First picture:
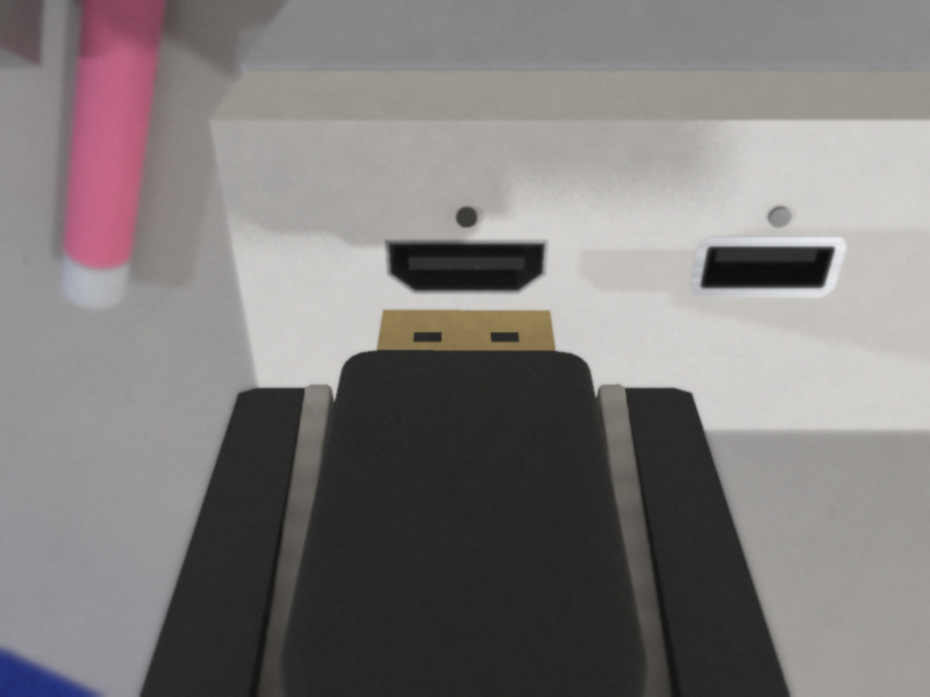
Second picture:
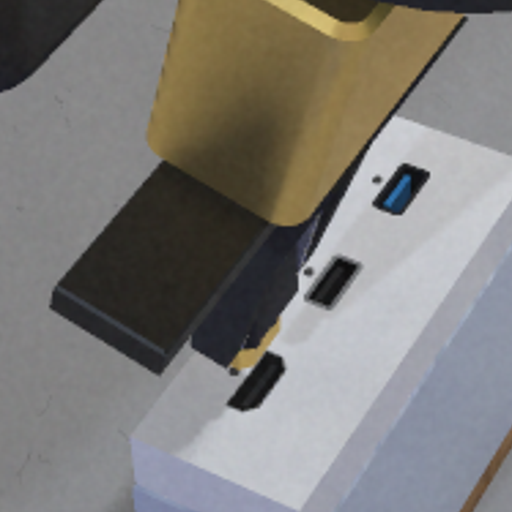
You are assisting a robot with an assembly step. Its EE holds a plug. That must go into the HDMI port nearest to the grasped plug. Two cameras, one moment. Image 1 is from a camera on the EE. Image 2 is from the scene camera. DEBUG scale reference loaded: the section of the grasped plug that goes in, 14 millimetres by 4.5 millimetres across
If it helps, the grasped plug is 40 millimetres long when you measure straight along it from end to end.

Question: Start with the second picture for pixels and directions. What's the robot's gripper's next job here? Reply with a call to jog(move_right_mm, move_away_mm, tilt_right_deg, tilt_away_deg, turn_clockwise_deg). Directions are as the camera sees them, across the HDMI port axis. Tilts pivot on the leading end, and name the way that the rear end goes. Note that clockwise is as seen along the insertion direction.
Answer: jog(0.1, 0.0, 0, 0, 0)
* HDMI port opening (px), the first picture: [466, 267]
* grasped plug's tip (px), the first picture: [466, 330]
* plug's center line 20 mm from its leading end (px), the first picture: [465, 501]
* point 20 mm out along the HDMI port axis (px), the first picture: [467, 396]
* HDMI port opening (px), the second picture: [259, 382]
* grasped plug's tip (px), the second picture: [256, 344]
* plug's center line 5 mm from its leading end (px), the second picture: [255, 326]
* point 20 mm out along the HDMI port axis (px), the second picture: [255, 311]
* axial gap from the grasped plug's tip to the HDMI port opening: 11.0 mm
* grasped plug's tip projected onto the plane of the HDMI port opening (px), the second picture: [259, 382]
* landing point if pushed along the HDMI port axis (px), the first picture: [466, 266]
